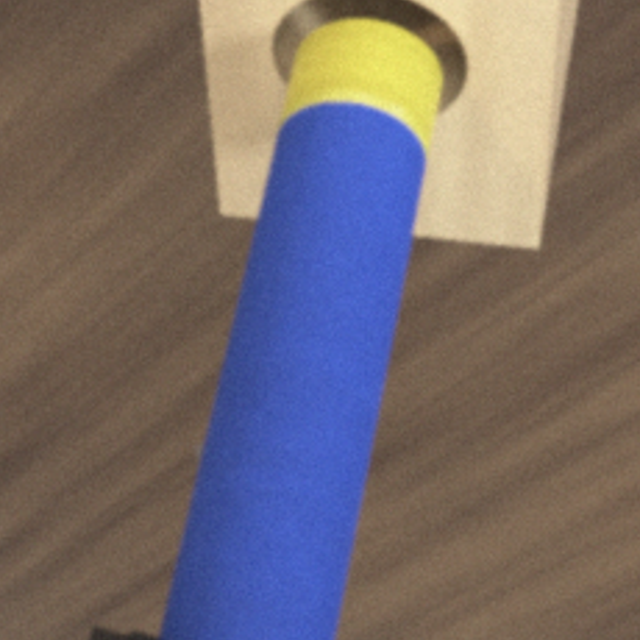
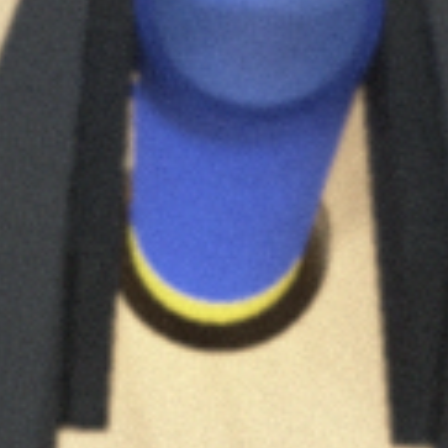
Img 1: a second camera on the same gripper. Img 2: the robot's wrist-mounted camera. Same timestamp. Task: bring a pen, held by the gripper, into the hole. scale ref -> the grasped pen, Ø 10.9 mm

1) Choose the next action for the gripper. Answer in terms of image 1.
It's lined up and straight, so push it straight in.
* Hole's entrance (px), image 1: (369, 60)
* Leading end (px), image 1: (370, 63)
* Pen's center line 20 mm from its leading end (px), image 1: (324, 277)
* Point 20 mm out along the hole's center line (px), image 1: (323, 274)
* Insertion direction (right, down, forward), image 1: [0.20, -0.85, 0.48]
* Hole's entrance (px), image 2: (218, 239)
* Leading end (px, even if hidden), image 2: (217, 237)
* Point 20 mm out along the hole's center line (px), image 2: (228, 183)
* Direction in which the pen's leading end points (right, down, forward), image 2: [-0.02, 0.29, 0.96]
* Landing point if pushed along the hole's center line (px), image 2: (216, 238)
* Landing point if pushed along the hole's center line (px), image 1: (370, 61)
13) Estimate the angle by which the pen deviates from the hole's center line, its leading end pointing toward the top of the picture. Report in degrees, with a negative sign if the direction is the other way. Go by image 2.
0
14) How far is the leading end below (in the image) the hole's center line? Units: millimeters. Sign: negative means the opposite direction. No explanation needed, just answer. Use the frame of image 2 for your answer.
-0.1
